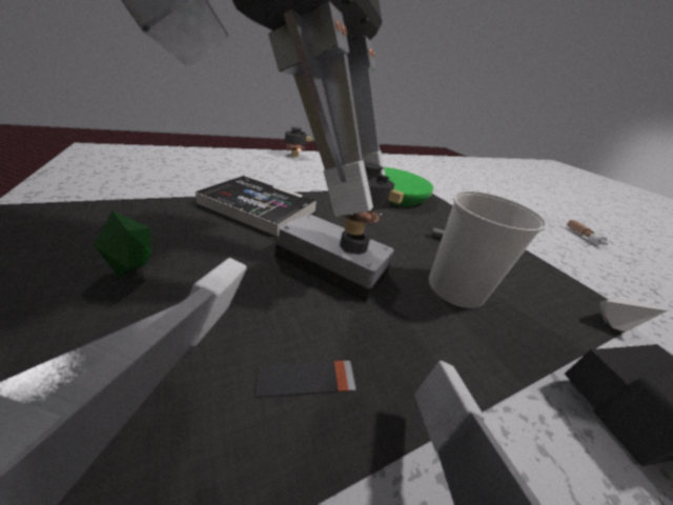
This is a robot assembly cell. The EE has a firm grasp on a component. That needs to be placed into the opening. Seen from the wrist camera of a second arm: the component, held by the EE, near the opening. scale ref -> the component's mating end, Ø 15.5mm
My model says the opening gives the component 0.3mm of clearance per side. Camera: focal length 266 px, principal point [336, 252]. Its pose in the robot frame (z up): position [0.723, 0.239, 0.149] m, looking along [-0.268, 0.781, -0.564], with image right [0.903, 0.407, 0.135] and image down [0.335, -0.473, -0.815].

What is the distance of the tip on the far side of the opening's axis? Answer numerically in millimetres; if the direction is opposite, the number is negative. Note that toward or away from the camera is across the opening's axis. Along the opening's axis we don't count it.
-11.5

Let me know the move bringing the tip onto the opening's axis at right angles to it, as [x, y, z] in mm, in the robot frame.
[0.0, 11.9, -0.8]

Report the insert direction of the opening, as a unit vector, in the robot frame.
[-0.01, -0.07, -1.00]

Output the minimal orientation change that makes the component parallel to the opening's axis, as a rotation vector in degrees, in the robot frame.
[2, 0, 0]
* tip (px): [353, 230]
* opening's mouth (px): [356, 235]
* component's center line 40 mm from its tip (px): [365, 179]
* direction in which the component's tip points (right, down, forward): [-0.18, 0.86, 0.48]
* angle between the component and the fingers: 26°
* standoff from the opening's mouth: 9.6 mm
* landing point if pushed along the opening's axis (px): [350, 241]
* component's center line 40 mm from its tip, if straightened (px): [365, 179]
